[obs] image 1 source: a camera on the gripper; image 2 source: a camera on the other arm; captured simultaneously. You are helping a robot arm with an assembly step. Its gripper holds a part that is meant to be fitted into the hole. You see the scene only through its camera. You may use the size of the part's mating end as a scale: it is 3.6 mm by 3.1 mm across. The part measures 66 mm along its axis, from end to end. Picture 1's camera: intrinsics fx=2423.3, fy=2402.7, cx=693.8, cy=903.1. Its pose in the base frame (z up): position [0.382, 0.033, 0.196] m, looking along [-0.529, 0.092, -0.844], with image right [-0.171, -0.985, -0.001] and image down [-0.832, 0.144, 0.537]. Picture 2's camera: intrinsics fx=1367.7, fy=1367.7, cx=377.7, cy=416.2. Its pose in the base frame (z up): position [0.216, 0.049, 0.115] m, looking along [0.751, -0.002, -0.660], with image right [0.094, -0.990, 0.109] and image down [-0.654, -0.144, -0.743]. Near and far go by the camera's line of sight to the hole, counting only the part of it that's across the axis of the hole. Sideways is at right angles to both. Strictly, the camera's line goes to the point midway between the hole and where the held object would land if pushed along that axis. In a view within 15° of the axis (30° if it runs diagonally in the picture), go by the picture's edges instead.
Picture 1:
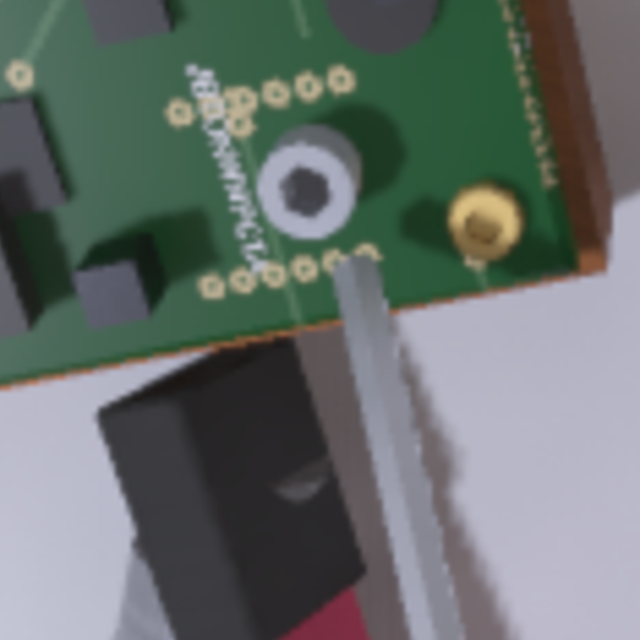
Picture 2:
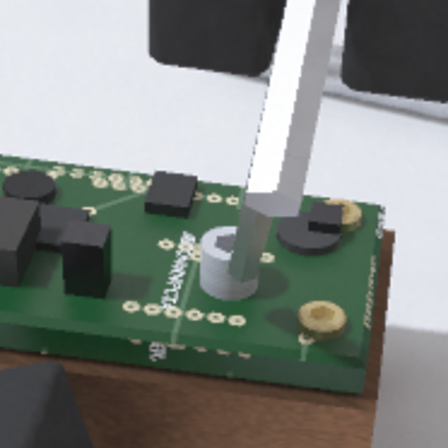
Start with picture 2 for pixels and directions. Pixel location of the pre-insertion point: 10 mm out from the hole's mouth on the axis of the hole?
[234, 164]
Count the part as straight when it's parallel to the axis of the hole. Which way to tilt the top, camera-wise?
Away from the camera.
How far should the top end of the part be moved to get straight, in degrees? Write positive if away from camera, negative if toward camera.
+32°
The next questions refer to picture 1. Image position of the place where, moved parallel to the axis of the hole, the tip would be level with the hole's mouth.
[357, 265]
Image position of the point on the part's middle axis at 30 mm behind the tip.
[432, 612]
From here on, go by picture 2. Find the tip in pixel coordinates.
[243, 268]
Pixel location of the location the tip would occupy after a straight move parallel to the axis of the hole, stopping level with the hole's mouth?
[242, 275]
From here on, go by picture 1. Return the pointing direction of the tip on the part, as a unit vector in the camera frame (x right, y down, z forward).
[-0.23, -0.86, 0.46]
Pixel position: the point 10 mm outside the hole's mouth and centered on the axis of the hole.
[284, 235]
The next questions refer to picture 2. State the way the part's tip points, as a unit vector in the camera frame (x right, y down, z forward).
[-0.19, 0.27, 0.94]
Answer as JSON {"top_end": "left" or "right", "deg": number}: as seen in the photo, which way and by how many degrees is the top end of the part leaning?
{"top_end": "right", "deg": 4}
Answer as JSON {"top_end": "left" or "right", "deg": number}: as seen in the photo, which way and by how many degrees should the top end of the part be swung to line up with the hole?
{"top_end": "left", "deg": 4}
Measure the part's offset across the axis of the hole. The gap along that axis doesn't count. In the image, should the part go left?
Yes
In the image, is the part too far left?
No
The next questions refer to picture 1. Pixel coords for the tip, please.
[355, 269]
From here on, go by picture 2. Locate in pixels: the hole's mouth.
[231, 243]
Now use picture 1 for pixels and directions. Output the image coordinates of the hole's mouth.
[305, 192]
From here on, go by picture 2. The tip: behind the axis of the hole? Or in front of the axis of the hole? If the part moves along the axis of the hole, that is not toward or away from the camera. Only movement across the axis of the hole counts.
In front
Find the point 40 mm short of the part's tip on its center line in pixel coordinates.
[289, 78]
